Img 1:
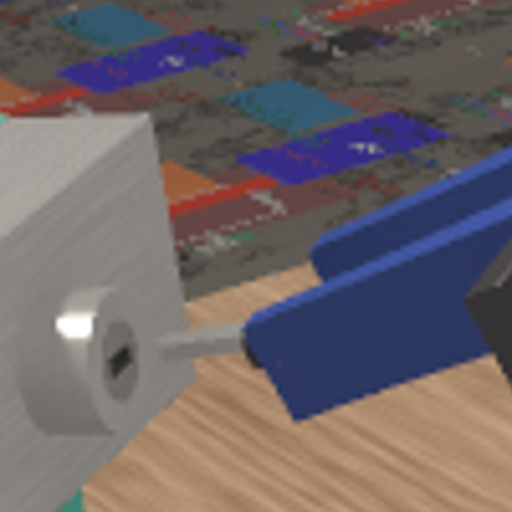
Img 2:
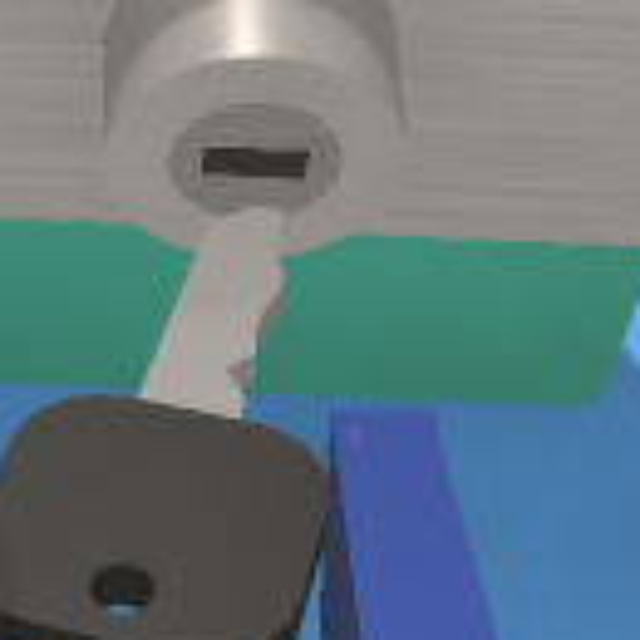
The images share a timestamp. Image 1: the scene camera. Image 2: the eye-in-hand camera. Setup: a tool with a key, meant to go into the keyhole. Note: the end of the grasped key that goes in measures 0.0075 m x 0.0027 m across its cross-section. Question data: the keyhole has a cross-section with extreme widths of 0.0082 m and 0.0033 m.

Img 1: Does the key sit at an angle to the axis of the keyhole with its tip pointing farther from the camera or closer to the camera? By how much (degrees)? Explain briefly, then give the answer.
If it were straight, the key would be seen about 64° from end-on
It's seen about 45° from end-on
Its tail end leans 64 - 45 = 19° closer to the camera, so its tip points farther from the camera
Answer: 19° farther
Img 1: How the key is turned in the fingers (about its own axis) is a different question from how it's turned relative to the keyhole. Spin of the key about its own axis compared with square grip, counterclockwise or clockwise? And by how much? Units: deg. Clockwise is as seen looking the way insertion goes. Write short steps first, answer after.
Across its tip, its midline runs from (160, 338) to (167, 353)
Square in the fingers, that would run from (160, 338) to (167, 352)
So it's rolled about 2° clockwise
Answer: 2° clockwise
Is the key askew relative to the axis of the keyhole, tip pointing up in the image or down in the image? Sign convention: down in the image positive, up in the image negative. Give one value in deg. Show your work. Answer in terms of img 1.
Tip at (164, 345)
10 mm back along its center line: (207, 339)
If it were straight, that would be at (219, 345)
The difference has a component of 5.7 px up in the image
At about 6.31 px/mm, that's 5.7 / 6.31 = 0.9 mm
Its tail end leans asin(0.9 / 10) = 5° that way, so its tip points down in the image
Answer: 5
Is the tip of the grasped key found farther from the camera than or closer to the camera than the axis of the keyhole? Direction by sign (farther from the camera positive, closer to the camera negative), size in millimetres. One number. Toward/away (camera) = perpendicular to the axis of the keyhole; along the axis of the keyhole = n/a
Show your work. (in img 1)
Img 1: tip at (164, 345), keyhole at (120, 361)
Img 2: tip at (267, 223), keyhole at (254, 162)
Let g be the gap along the axis, d the offset away from img 1's camera, and s the offset downward in img 1
s ≈ -2.5 mm
In img 1 it looks 7.1 mm out along the axis: 0.89 g + 0.45 d = 7.1
In img 2 it looks 0.8 mm across the axis (right is positive): 0.87 d - 0.49 s = 0.8
Solving: g = 8.2 mm, d = -0.5 mm
Answer: -0.5
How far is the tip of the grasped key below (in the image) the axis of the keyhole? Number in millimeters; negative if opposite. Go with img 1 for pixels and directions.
-2.5
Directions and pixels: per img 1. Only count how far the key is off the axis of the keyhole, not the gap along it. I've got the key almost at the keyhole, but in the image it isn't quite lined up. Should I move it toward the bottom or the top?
bottom
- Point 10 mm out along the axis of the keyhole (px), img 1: (175, 360)
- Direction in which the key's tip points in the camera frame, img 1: [-0.73, -0.01, 0.69]
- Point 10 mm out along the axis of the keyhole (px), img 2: (259, 262)
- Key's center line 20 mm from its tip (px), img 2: (203, 394)
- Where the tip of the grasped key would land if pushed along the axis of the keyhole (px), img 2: (263, 141)
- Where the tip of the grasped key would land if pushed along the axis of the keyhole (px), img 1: (118, 345)
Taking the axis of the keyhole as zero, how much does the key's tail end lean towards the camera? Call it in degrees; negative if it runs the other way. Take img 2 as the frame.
14
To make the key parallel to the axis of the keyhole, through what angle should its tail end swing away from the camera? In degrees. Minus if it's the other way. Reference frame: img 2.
14
